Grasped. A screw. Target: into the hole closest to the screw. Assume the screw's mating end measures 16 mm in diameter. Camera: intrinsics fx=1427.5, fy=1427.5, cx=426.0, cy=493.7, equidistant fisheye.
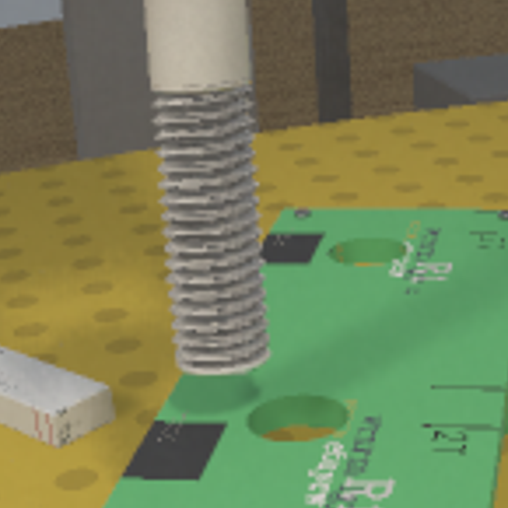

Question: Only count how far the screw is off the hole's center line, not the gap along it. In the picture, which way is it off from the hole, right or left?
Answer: left

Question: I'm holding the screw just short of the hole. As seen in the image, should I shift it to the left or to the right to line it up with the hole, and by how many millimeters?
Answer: To the right, 11.3 mm

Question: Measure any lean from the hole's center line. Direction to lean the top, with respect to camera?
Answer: Toward the camera.

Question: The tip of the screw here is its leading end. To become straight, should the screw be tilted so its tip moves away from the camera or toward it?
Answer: It should be tilted so its tip moves away from the camera.
